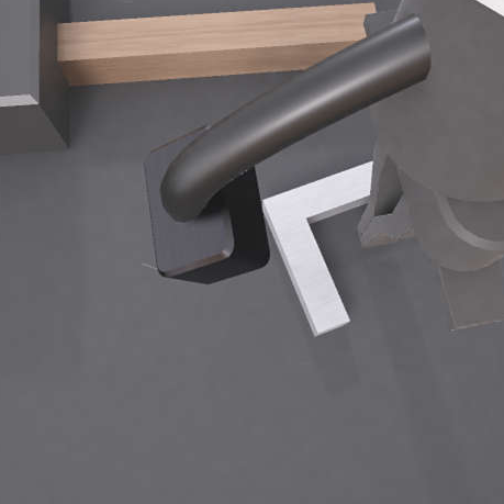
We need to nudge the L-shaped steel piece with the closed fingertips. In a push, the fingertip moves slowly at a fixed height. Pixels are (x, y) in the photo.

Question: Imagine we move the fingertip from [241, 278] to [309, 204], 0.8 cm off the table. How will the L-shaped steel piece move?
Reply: It slides, and turns clockwise by about 15° (seen from above).
